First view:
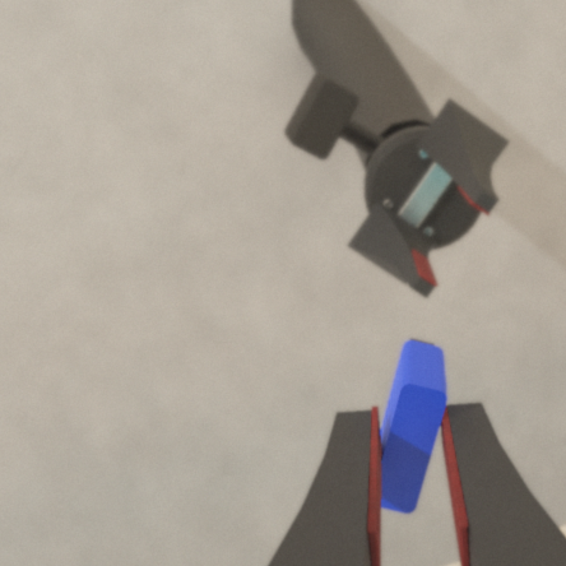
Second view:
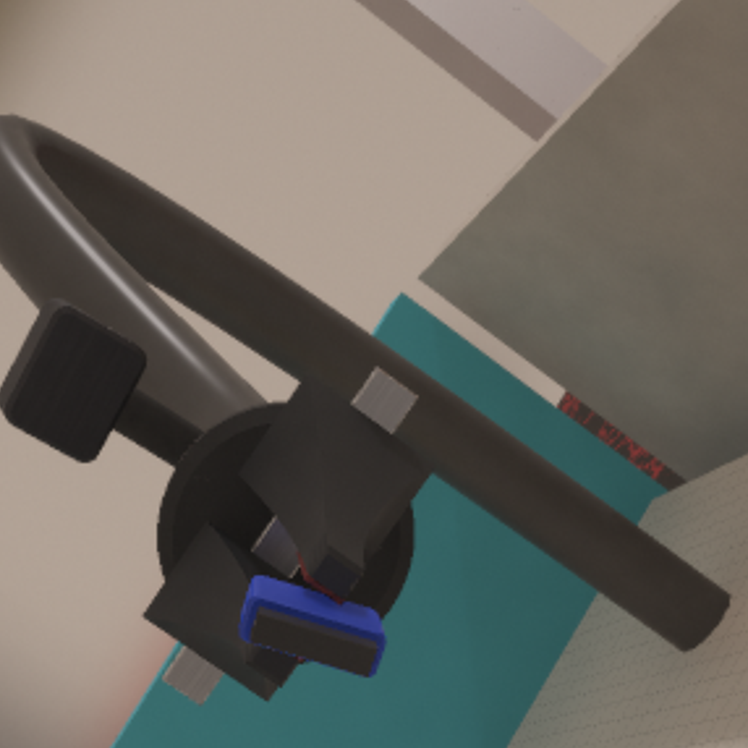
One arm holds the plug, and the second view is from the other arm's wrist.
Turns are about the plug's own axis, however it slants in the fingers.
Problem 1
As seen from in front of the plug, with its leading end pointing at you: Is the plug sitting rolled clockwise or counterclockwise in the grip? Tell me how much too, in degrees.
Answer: 18 degrees counterclockwise
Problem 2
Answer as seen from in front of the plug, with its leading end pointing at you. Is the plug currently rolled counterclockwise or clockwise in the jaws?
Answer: Counterclockwise
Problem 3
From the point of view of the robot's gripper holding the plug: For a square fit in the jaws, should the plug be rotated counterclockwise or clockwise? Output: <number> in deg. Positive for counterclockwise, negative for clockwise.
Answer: +18
